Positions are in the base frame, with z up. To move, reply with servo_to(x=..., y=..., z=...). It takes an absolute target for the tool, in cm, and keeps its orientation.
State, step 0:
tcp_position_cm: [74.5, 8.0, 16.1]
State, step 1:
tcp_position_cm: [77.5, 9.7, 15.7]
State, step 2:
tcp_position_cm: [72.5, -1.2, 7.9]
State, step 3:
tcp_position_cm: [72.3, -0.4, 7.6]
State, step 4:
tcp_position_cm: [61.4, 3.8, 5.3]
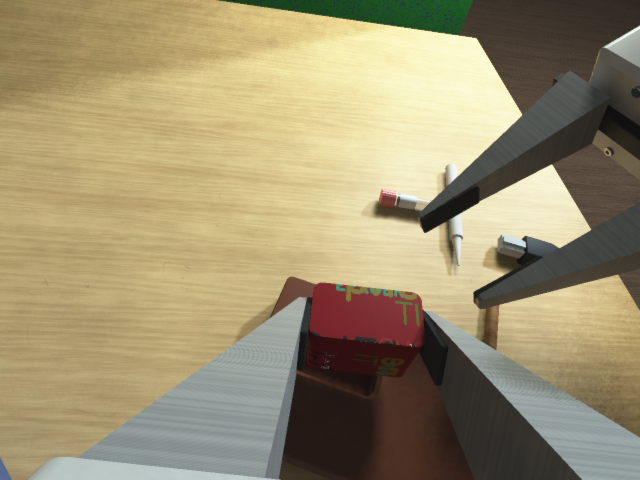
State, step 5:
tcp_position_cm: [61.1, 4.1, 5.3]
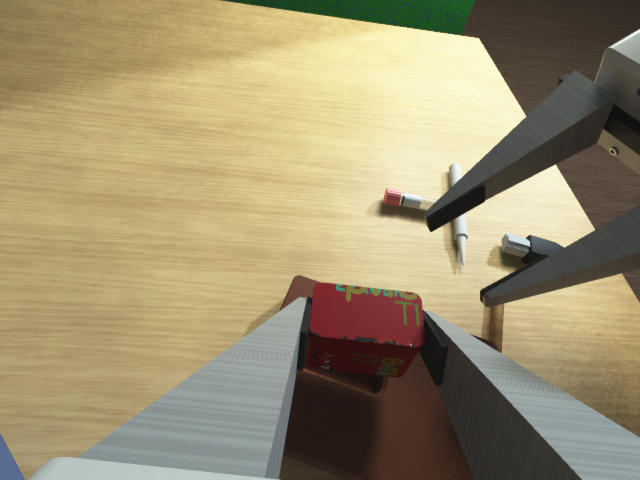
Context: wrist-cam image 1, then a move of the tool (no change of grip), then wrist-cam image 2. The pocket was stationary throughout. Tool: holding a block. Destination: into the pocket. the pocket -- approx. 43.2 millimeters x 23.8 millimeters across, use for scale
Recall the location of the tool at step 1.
[77.5, 9.7, 15.7]

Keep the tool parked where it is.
servo_to(x=61.1, y=4.1, z=5.3)
